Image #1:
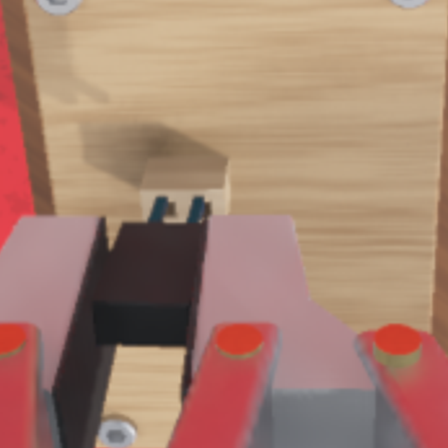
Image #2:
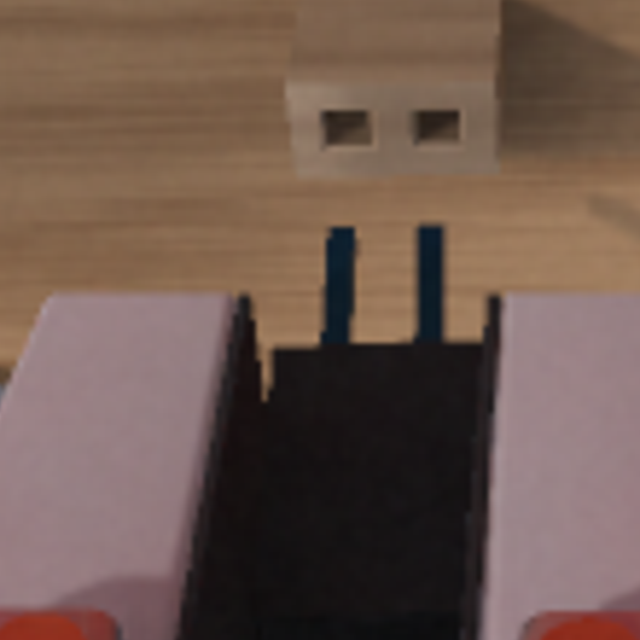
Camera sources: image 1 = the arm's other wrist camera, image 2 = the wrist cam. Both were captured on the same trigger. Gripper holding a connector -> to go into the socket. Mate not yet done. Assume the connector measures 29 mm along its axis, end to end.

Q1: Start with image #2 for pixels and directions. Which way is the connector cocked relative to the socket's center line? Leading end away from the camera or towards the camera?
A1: towards
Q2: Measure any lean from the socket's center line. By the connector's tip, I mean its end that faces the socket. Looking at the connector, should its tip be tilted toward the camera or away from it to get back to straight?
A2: away
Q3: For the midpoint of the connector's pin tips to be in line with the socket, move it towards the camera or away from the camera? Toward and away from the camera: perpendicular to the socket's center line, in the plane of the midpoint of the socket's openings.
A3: towards
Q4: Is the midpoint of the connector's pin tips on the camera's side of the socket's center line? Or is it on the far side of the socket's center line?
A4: far side
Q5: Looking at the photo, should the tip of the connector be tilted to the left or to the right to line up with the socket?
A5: To the right.
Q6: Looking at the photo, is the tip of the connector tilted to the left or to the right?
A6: To the left.
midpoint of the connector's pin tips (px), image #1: x=180, y=200
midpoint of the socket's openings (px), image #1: x=183, y=210
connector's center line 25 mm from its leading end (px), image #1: x=148, y=305
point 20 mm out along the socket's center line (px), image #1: x=167, y=297
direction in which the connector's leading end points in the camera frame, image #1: [0.12, -0.43, 0.90]
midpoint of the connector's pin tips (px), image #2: x=387, y=234
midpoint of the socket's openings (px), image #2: x=393, y=130
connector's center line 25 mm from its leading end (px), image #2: x=375, y=588
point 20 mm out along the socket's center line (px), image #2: x=364, y=377
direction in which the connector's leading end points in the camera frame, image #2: [-0.06, -0.78, 0.62]
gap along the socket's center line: 4.1 mm
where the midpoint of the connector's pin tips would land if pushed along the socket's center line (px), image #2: x=392, y=187
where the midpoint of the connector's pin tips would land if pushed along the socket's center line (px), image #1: x=183, y=184
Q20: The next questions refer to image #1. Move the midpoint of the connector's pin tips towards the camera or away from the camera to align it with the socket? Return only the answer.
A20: away
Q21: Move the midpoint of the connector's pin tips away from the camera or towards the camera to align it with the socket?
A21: away
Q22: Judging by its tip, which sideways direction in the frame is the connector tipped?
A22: Right
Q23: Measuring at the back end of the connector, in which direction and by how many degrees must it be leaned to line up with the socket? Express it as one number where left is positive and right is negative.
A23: -3°
